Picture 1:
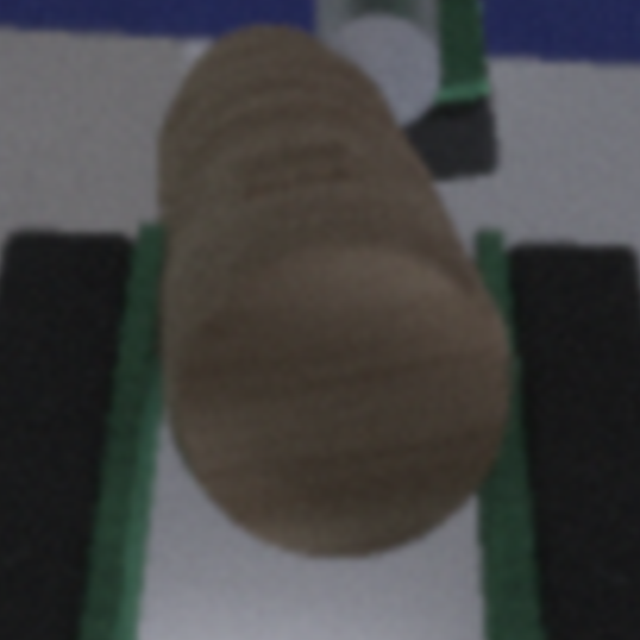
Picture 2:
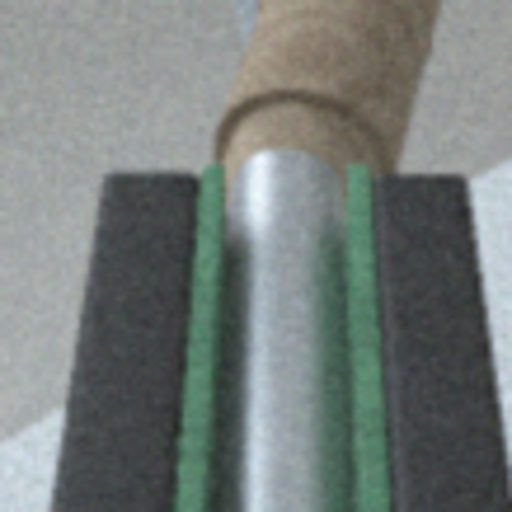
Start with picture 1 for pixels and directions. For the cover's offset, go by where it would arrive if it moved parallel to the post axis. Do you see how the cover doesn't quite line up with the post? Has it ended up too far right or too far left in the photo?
It's ended up too far left.
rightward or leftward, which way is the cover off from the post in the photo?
leftward
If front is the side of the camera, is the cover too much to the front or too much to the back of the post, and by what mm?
Too much to the back, 2.7 mm.
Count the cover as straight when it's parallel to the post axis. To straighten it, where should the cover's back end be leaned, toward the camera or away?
It should be leaned away from the camera.
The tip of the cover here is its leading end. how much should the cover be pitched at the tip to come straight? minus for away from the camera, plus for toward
+12.7°
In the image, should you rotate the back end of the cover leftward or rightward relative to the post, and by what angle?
Leftward, 4.9°
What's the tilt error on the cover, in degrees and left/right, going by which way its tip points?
4.9° left
